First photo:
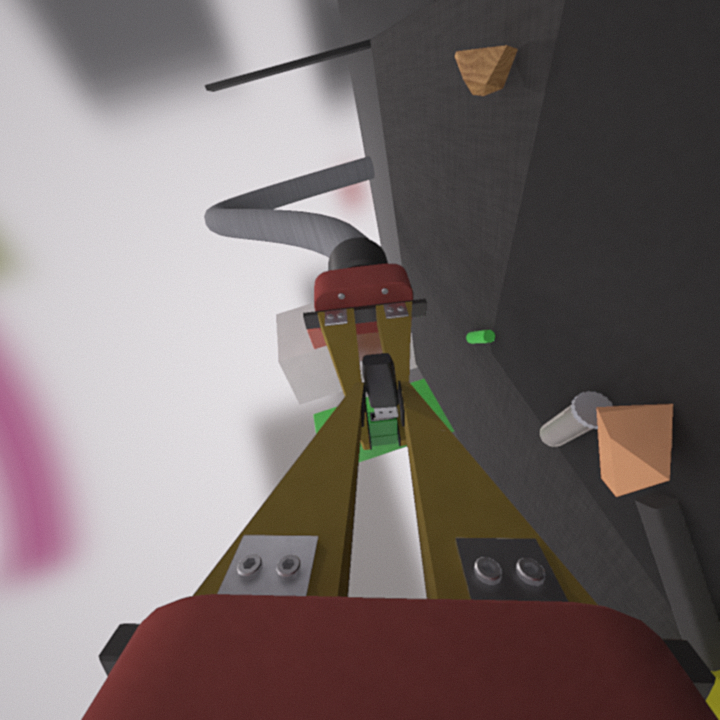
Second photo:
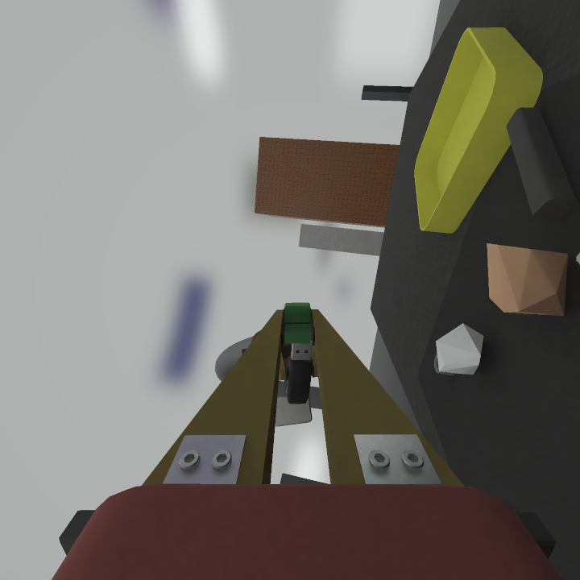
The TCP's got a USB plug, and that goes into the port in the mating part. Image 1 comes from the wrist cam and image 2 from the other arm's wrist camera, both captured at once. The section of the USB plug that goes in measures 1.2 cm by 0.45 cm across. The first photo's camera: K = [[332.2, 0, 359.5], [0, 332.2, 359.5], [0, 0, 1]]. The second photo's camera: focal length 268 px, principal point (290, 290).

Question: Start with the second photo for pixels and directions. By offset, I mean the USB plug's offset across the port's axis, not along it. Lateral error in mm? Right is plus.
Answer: 2.7 mm
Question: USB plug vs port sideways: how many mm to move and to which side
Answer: 2.7 mm, left
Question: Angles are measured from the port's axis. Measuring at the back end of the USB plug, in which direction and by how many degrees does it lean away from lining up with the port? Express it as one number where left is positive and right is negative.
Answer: +5°
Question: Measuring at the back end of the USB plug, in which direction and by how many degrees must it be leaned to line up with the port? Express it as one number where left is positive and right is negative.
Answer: -5°
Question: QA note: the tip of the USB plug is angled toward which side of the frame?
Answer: Right
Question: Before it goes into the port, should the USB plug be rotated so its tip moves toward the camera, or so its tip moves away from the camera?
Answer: It should be rotated so its tip moves away from the camera.
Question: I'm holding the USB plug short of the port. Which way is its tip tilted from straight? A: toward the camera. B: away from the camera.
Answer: A
